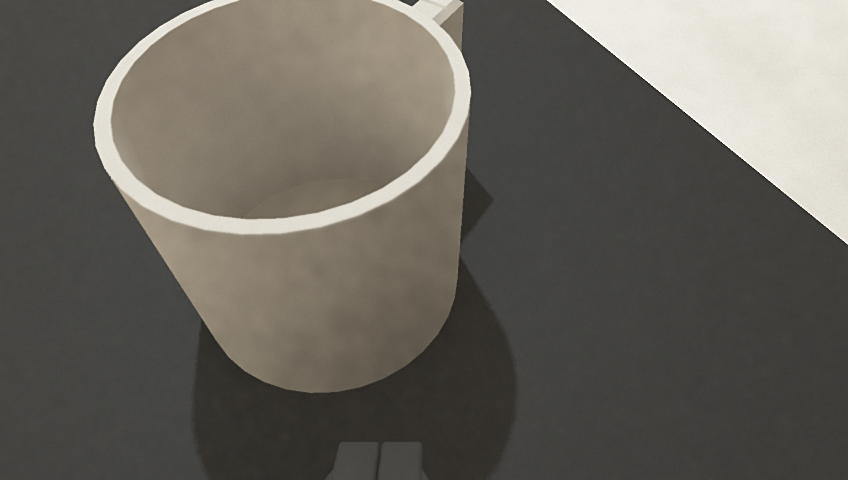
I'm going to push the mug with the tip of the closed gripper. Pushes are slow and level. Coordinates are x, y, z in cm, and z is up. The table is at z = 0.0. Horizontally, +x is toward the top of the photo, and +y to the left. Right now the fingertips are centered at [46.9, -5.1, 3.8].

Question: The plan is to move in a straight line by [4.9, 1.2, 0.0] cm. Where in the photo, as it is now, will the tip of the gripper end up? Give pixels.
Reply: [341, 264]

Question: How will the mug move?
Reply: It slides along with almost no turn.
